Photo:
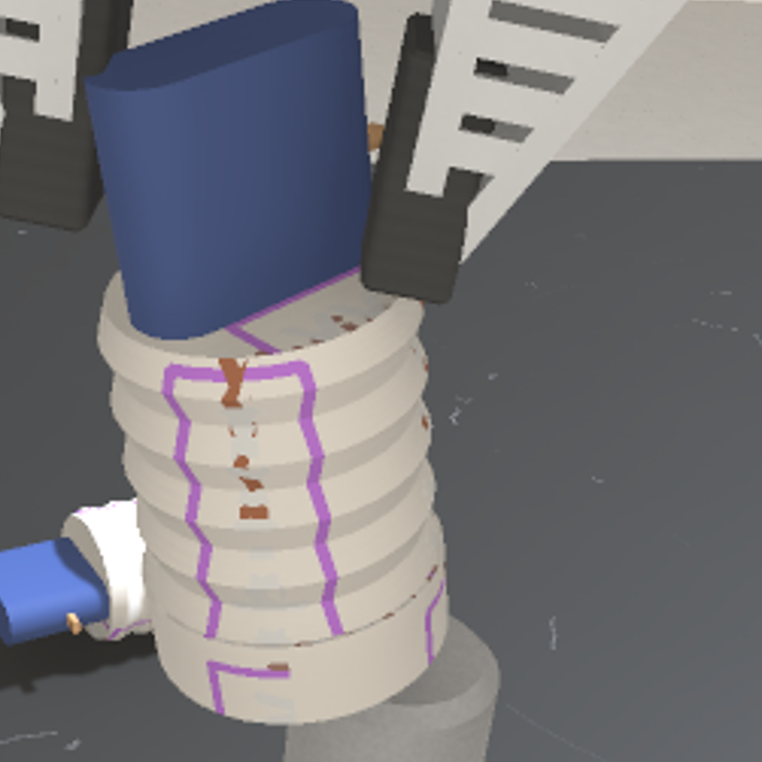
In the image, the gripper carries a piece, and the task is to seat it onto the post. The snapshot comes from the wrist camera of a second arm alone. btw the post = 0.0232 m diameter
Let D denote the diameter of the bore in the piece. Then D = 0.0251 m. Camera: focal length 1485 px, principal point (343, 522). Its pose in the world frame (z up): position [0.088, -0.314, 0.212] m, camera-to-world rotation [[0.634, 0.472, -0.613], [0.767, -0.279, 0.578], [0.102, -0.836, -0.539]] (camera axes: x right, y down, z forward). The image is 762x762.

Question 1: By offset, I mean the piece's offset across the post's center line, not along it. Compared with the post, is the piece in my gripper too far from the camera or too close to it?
It's too close to the camera.

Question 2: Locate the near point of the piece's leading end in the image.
(286, 726)

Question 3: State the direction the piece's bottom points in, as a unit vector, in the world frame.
[0.07, 0.18, -0.98]

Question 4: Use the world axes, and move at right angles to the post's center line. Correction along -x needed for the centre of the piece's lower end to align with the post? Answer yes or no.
No

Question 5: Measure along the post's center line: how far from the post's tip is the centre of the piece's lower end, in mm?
3.2 mm

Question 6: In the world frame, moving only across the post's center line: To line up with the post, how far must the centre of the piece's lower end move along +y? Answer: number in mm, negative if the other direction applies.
9.3

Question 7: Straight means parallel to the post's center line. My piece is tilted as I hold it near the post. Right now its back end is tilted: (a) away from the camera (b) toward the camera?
b

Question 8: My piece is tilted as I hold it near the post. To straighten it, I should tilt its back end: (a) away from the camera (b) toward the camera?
a

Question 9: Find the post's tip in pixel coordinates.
(400, 649)

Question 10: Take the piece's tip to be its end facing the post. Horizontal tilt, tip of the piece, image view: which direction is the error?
Right

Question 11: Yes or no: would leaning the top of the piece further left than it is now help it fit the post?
no

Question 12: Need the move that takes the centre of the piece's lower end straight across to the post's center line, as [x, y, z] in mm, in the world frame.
[6.4, 9.3, 0.0]

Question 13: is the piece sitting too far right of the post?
no

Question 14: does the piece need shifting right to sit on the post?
yes

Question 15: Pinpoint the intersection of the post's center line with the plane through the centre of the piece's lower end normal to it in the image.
(403, 626)

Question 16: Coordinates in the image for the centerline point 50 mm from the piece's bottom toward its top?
(245, 200)

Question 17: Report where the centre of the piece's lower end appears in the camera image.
(302, 623)

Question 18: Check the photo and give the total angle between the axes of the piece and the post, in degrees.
11 degrees
